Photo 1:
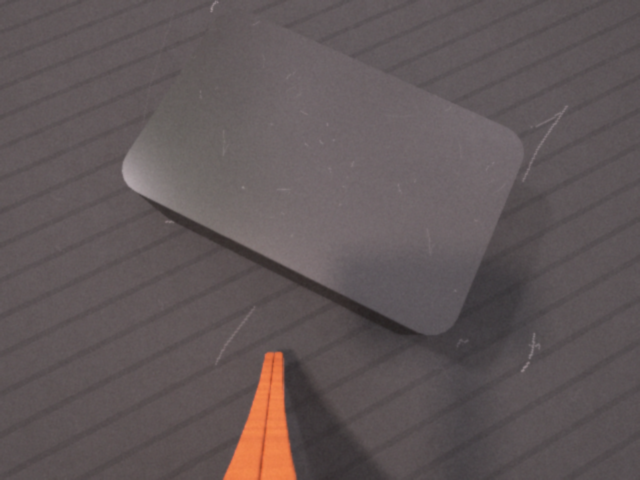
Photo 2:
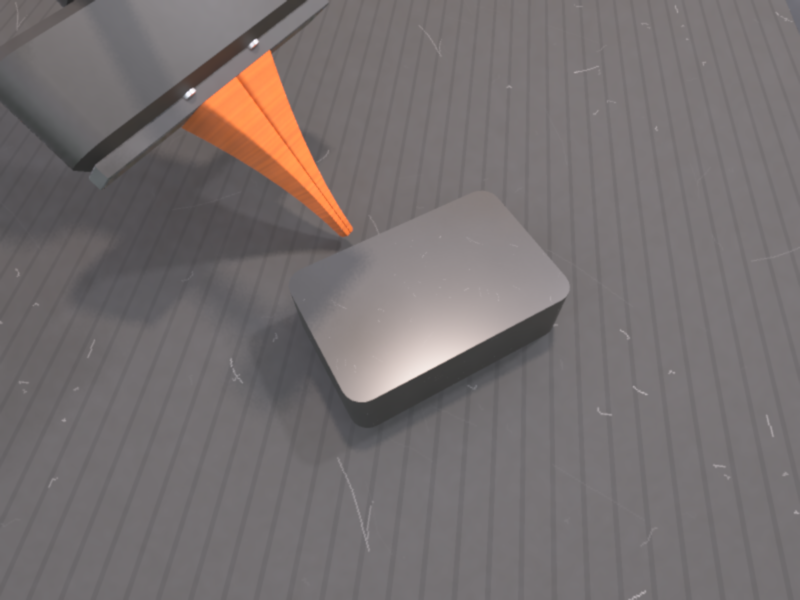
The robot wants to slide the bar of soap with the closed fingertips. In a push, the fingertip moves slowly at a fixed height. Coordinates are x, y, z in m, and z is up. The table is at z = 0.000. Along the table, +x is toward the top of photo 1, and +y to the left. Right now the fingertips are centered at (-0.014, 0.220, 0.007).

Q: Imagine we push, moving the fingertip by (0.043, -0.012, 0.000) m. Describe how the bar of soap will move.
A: It slides along with almost no turn.
